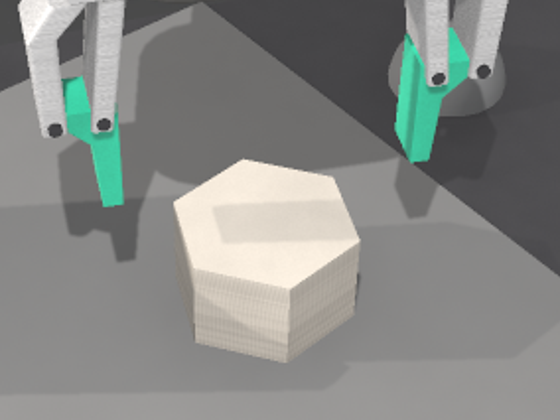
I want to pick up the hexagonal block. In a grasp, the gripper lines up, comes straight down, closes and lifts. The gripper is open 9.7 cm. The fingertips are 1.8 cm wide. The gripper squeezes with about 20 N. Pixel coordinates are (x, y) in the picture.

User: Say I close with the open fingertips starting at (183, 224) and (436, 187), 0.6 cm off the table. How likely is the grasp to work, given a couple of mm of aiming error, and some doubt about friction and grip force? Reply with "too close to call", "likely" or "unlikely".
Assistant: unlikely
